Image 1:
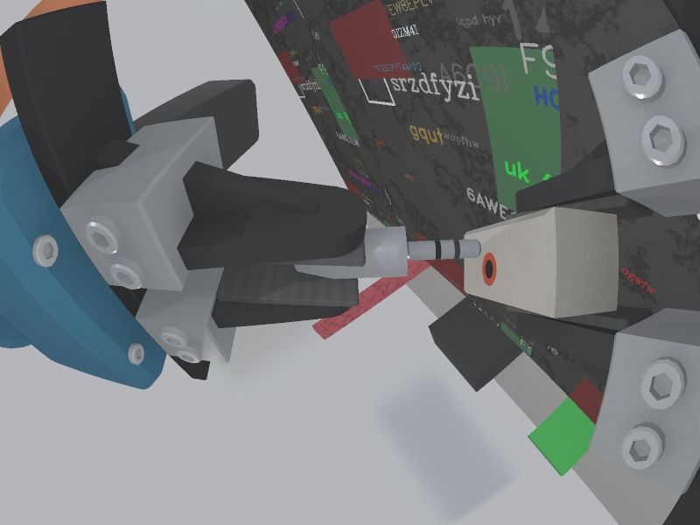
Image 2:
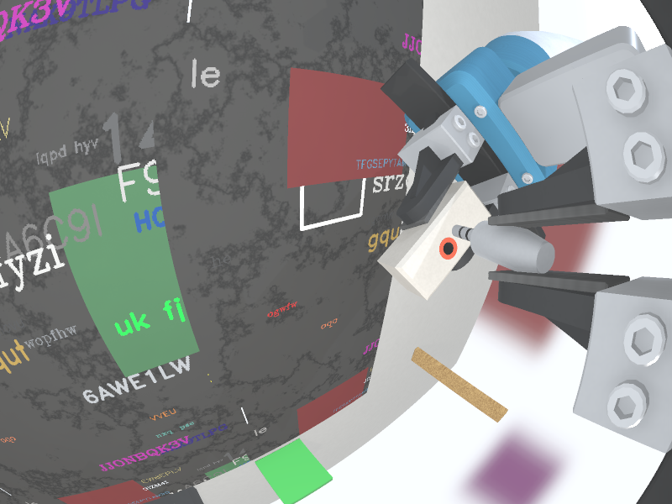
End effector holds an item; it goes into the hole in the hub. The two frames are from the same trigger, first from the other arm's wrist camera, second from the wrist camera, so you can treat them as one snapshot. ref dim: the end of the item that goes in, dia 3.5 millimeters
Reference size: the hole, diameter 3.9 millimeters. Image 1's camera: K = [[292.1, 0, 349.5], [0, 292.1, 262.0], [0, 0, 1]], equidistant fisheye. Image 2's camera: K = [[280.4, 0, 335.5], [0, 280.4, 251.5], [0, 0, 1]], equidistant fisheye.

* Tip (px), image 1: (479, 248)
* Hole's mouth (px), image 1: (489, 269)
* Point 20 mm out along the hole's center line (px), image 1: (392, 269)
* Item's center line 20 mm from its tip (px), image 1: (373, 252)
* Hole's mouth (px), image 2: (448, 248)
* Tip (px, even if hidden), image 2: (455, 230)
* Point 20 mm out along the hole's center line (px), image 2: (492, 255)
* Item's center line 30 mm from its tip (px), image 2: (530, 253)
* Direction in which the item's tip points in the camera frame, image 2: [-0.15, -0.22, 0.97]
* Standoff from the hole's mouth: 4.0 mm
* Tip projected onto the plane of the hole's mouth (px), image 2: (448, 230)
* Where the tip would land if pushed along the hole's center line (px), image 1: (497, 248)

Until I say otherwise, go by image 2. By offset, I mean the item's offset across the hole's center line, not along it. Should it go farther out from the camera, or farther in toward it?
Farther out from the camera, 0.7 mm.

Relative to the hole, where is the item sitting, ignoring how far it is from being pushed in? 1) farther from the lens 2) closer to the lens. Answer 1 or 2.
2

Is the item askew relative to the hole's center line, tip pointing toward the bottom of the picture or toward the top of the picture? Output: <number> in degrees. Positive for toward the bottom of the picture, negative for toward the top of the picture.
-7

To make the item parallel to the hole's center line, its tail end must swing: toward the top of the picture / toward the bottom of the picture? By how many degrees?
Up, 7°

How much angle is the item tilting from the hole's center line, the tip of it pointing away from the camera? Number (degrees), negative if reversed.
2

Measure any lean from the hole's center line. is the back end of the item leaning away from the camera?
no
